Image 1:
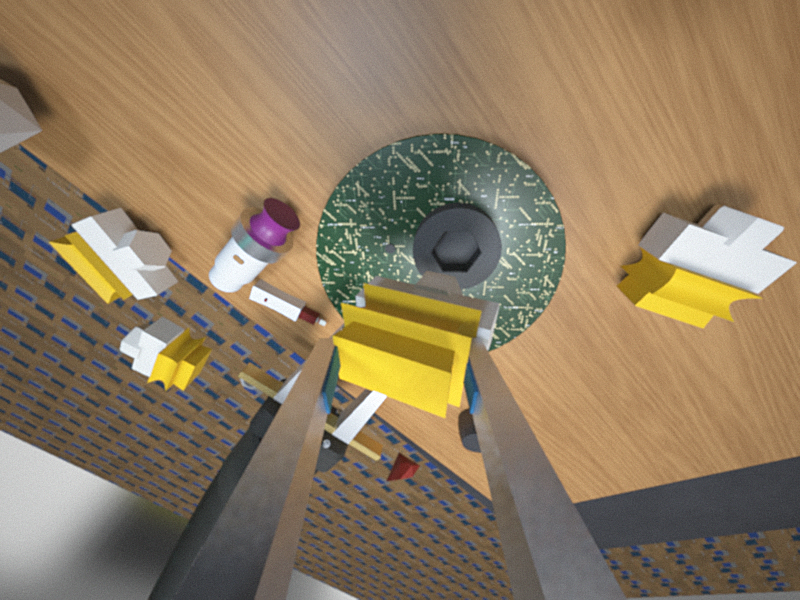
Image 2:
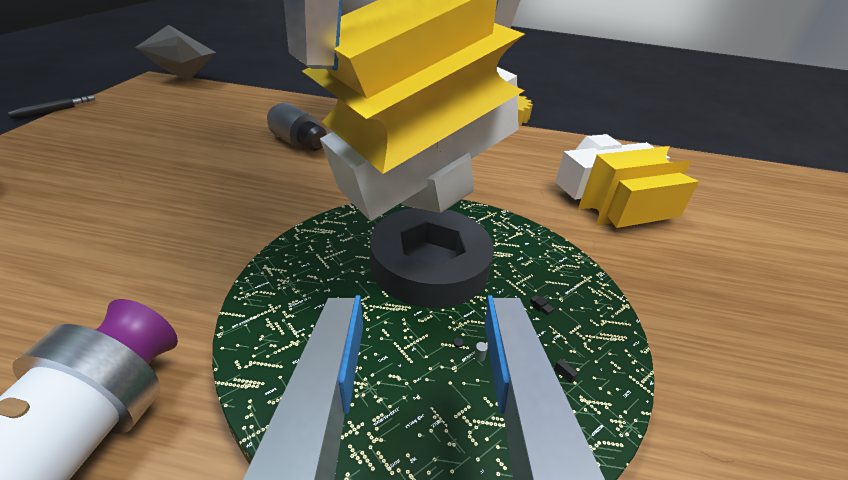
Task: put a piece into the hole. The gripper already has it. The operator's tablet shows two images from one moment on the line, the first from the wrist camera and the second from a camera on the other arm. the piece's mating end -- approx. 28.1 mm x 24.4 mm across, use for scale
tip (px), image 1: (439, 294)
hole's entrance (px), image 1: (456, 252)
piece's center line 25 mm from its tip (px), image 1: (421, 322)
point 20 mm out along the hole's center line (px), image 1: (457, 268)
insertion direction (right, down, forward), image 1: [0.13, -0.54, 0.83]
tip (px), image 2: (435, 185)
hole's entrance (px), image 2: (432, 241)
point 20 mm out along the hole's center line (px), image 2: (436, 199)
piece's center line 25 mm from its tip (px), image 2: (423, 123)
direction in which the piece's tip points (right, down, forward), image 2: [0.16, 0.66, 0.74]
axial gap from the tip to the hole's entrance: 33.1 mm
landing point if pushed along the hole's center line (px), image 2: (427, 259)
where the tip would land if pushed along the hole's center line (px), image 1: (440, 265)
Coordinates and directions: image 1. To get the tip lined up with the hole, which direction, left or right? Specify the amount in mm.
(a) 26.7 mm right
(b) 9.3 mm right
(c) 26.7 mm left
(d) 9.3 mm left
b
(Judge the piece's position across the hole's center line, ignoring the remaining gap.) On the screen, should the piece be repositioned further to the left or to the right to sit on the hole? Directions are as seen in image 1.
It should be repositioned further to the right.
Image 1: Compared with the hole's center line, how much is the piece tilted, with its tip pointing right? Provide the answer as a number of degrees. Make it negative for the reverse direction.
17
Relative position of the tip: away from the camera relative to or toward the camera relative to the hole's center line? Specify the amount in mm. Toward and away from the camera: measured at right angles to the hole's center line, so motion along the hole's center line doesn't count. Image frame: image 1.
7.4 mm away
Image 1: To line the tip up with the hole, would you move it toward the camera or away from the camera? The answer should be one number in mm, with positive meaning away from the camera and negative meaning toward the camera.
-7.4
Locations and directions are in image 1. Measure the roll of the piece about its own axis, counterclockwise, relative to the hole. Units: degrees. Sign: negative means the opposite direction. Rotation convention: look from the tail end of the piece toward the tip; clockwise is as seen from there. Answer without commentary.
-2
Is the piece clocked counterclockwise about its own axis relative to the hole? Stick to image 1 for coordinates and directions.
no
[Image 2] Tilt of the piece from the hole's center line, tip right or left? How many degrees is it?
12° right
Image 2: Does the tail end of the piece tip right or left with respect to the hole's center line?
left
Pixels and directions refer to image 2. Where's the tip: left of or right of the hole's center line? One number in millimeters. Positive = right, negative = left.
-1.0
